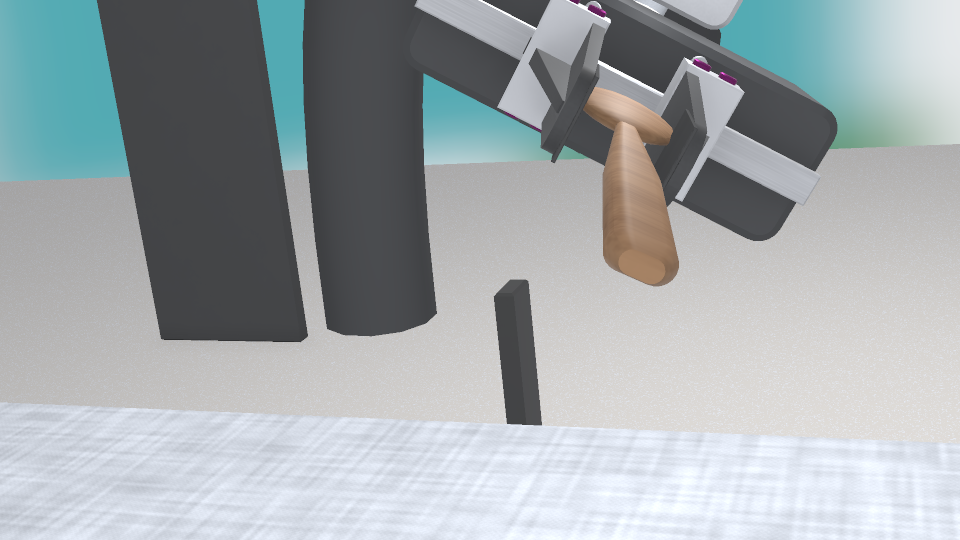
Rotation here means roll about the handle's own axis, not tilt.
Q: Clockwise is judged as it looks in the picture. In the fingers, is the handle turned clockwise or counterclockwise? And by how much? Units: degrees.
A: counterclockwise, 3°

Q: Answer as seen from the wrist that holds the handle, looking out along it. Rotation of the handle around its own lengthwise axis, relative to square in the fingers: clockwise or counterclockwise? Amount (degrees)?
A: clockwise, 3°

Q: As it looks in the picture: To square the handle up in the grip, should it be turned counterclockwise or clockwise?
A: clockwise

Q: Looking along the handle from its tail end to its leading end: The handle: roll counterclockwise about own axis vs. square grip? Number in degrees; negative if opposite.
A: -3
